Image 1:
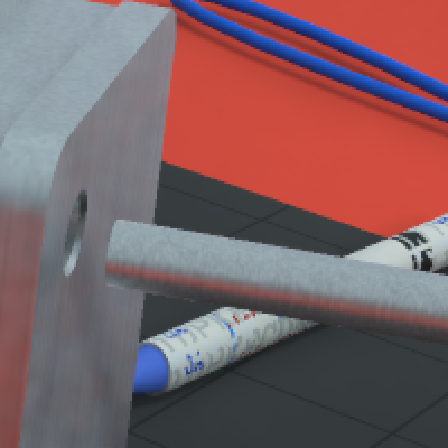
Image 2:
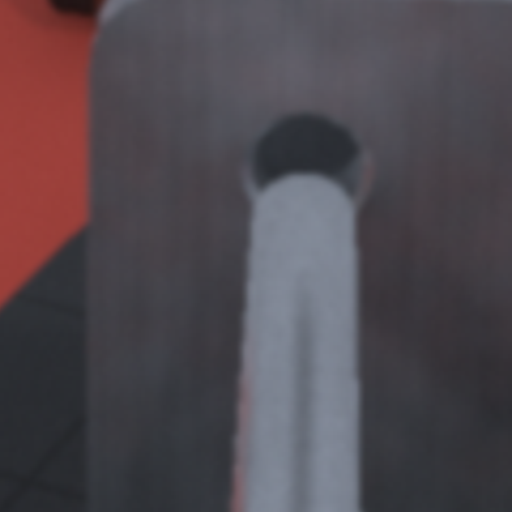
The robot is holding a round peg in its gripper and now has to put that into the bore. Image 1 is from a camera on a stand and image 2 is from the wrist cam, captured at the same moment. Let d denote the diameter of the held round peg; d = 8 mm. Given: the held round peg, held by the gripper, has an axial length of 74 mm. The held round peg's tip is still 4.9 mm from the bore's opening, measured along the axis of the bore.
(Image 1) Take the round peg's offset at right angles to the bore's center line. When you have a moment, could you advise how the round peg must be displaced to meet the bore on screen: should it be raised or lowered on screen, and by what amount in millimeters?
Raised, 1.5 mm
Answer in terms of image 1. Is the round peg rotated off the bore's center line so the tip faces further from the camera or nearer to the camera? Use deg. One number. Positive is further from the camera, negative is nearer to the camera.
-1
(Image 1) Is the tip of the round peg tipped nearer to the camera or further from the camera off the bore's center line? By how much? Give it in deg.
nearer, 1°
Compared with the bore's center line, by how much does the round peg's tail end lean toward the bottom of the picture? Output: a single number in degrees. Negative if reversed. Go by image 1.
-1
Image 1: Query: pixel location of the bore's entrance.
(75, 232)
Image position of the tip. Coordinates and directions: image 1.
(112, 252)
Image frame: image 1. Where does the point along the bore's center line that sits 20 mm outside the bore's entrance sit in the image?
(234, 263)
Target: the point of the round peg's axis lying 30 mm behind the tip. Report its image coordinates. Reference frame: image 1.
(355, 294)
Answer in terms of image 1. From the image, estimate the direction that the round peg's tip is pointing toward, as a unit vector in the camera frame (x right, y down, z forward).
[-0.98, -0.13, 0.16]
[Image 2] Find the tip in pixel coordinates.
(303, 220)
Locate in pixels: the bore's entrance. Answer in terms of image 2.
(307, 171)
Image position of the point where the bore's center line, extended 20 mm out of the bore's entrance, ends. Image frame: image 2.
(296, 308)
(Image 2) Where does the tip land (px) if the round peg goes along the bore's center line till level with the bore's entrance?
(306, 189)
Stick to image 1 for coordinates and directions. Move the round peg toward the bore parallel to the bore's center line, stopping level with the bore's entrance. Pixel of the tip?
(74, 244)
